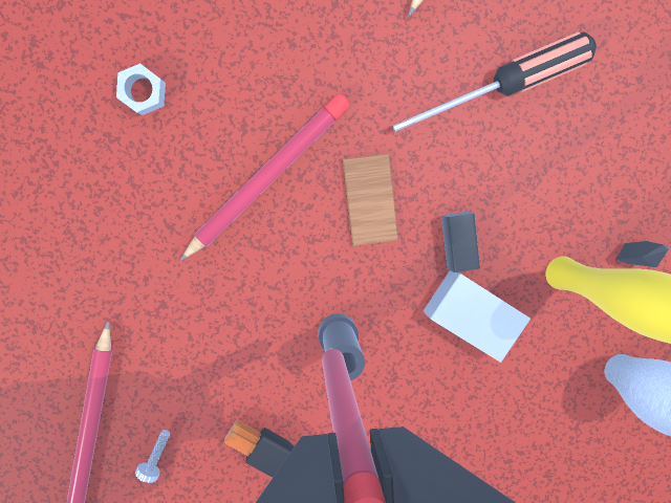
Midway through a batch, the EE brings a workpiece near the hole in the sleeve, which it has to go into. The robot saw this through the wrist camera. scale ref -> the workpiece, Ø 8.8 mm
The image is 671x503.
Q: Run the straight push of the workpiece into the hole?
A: Not yet. Shift the workpiece 5 mm to the right and 10 mm away from the viewer. Then push it straight in.
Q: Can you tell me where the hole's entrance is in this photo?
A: [346, 363]
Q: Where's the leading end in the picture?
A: [330, 348]
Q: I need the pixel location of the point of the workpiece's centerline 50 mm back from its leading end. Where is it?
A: [340, 395]
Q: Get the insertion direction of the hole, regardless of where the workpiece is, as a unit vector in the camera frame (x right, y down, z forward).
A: [-0.07, -0.14, 0.99]
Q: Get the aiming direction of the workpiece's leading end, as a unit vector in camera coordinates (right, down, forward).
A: [-0.08, -0.14, 0.99]
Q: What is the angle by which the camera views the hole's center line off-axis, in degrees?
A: 20°
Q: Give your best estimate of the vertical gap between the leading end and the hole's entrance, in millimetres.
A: 6 mm
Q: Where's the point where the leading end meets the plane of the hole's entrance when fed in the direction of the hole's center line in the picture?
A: [329, 343]
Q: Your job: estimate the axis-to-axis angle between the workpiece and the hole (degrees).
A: 0°
